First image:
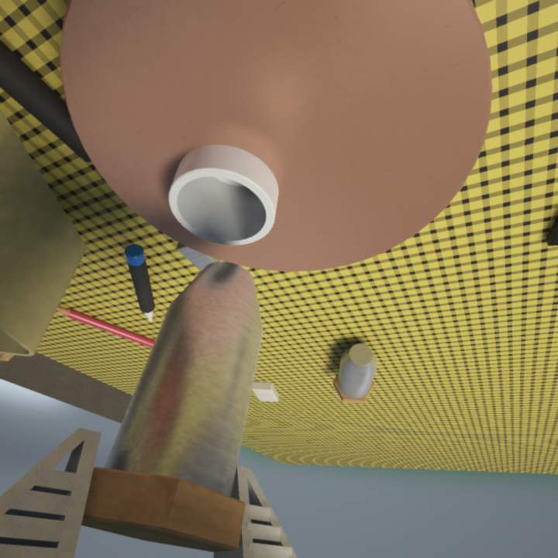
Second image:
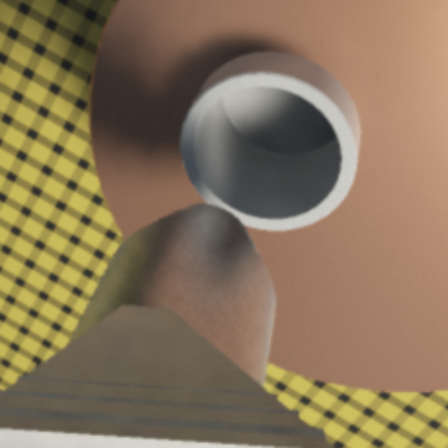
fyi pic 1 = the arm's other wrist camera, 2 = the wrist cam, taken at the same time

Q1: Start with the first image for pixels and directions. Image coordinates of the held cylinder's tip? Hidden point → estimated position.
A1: (228, 279)
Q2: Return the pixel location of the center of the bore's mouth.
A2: (221, 211)
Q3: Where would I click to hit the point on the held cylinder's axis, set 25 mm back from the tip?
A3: (209, 343)
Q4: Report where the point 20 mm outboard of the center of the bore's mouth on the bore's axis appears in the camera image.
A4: (209, 258)
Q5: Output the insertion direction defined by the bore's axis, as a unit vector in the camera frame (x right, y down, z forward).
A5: [0.11, -0.82, 0.56]
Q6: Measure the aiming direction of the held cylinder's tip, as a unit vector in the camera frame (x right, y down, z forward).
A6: [0.14, -0.76, 0.63]
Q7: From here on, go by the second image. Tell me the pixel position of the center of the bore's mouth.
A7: (266, 155)
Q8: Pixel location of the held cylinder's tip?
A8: (205, 246)
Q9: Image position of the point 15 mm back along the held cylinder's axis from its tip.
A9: (191, 287)
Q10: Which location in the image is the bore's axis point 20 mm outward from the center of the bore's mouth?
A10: (249, 205)
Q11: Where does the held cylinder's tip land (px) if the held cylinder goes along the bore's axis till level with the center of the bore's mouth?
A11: (224, 198)
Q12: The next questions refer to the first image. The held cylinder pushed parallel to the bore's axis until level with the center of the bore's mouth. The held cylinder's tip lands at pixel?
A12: (237, 238)
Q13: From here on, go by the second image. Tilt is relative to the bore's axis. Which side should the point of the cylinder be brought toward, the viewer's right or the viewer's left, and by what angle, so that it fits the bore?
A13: The viewer's right, 2°
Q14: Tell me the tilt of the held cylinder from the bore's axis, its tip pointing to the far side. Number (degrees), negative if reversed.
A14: +6
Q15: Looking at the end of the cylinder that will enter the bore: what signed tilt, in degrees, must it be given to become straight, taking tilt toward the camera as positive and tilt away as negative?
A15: 6°
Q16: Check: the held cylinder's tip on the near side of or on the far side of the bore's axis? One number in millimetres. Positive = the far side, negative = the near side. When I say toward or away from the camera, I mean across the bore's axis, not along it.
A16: +13.3
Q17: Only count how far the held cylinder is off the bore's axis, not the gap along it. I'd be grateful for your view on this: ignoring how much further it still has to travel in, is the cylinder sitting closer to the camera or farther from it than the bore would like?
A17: farther
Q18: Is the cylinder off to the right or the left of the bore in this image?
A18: The left
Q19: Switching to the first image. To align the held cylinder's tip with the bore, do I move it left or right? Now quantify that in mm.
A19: 7.5 mm left
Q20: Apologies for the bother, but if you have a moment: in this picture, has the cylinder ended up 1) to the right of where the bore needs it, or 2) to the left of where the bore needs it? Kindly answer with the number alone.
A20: 1
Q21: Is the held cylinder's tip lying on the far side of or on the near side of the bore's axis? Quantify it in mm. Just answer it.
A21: 12.1 mm to the far side
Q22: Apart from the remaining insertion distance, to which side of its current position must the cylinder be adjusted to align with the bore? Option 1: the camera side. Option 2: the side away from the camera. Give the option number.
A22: 1
